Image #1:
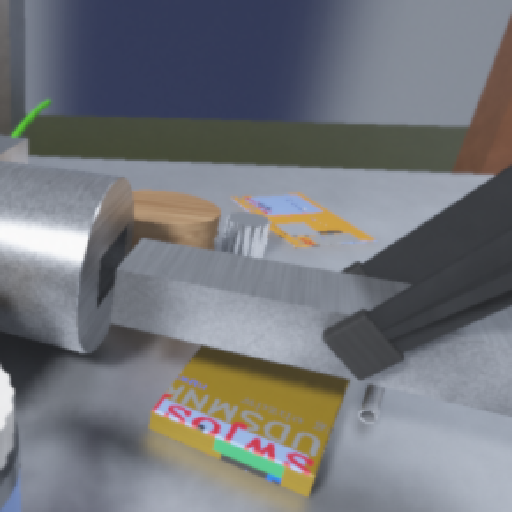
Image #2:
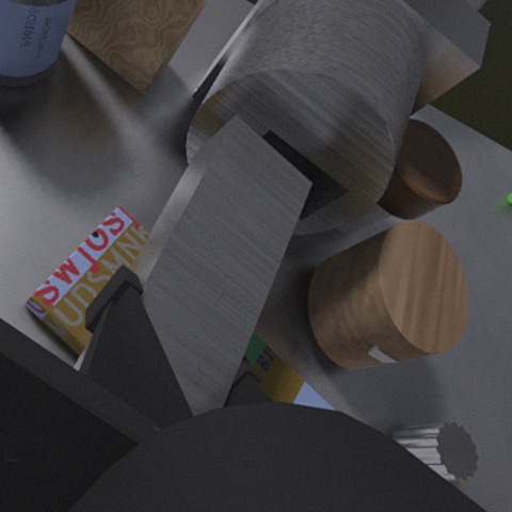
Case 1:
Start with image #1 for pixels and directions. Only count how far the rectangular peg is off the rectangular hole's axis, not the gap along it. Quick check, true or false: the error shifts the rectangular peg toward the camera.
True

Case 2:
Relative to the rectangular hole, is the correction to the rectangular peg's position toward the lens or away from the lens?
Away from the lens

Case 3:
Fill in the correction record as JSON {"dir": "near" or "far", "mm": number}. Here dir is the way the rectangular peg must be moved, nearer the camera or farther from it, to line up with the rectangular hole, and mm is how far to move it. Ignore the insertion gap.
{"dir": "far", "mm": 15.7}

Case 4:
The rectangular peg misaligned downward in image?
Yes

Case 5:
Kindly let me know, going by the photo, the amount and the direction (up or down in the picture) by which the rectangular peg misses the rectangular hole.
Down, 4.1 mm
